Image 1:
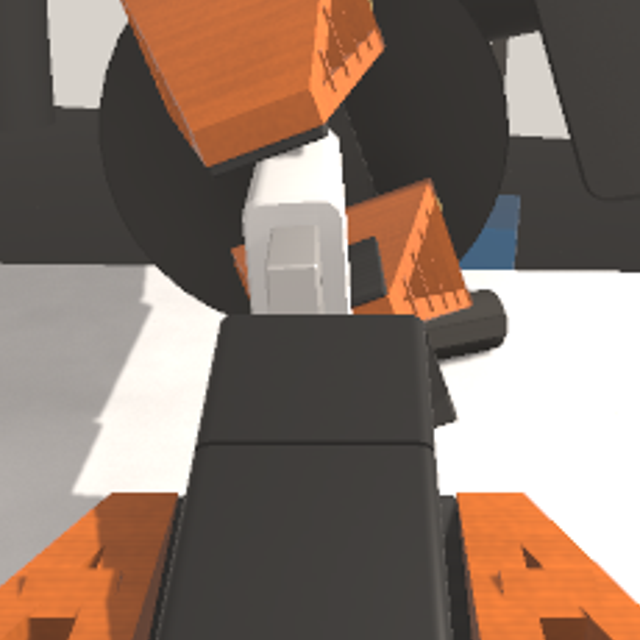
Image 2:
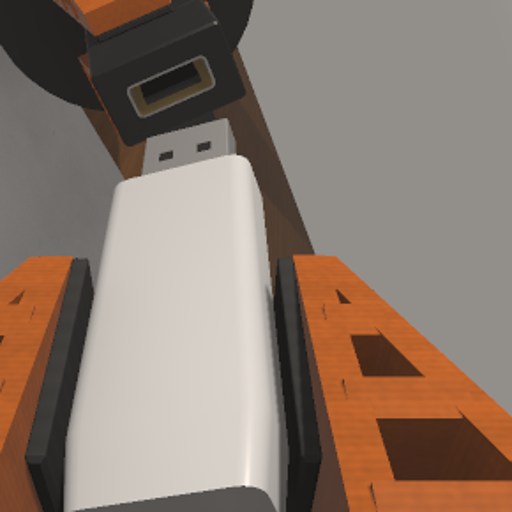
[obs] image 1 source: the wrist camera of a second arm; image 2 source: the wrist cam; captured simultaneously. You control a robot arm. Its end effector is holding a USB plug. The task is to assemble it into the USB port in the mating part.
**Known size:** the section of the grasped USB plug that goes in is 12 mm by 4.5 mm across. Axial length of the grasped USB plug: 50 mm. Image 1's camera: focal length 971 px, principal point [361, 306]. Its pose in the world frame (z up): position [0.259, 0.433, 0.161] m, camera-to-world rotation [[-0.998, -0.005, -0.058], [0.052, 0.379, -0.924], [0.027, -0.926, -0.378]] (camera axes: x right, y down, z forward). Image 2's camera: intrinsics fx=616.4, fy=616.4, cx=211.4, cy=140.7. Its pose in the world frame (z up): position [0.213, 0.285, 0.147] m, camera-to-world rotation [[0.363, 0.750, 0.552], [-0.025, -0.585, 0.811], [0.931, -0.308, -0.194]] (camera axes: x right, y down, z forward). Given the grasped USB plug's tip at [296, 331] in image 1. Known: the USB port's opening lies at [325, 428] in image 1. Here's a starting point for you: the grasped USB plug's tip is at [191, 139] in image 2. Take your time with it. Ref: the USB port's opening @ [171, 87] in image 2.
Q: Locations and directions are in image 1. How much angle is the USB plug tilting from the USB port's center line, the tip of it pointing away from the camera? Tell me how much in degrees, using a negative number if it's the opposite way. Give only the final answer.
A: -14

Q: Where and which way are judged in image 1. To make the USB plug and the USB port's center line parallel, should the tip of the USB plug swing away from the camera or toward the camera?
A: Away

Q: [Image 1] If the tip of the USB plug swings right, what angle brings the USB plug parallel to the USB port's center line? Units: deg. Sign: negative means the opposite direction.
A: -1

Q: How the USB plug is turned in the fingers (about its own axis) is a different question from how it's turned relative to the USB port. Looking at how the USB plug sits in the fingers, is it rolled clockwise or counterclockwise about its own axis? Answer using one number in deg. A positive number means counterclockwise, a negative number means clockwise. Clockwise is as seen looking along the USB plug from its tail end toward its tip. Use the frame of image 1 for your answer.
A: 17

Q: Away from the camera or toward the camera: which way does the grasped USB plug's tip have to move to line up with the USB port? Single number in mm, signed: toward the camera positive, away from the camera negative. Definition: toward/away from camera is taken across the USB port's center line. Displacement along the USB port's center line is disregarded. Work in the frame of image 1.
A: 0.6

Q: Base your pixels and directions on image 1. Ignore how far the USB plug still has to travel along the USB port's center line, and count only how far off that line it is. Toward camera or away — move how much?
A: 0.6 mm toward the camera.

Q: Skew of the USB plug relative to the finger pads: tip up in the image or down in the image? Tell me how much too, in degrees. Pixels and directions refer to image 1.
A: 0 degrees

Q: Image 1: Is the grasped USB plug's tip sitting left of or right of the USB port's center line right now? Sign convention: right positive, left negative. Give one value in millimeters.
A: -2.8

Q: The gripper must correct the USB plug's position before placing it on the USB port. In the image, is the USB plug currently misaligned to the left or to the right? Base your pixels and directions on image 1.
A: To the left

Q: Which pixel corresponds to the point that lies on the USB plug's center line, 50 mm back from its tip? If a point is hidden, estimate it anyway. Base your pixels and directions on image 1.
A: [304, 187]

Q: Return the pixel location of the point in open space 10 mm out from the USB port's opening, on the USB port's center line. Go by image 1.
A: [328, 346]

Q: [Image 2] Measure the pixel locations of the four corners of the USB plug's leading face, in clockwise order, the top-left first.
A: [146, 137], [227, 116], [236, 141], [156, 161]

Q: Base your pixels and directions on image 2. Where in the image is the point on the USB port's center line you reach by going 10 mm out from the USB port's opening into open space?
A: [182, 114]

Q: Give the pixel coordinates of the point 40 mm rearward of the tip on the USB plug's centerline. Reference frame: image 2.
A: [180, 398]

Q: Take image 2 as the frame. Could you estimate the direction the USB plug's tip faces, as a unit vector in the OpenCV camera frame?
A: [0.00, -0.58, 0.81]

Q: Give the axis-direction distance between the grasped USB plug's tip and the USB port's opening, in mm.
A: 12.6 mm

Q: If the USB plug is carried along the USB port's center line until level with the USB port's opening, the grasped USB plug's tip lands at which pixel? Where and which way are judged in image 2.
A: [176, 103]

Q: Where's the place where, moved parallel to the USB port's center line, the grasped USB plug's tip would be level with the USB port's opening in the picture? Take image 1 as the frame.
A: [287, 431]

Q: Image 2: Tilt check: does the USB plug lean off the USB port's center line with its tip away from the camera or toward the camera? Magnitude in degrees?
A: Toward, 3 degrees
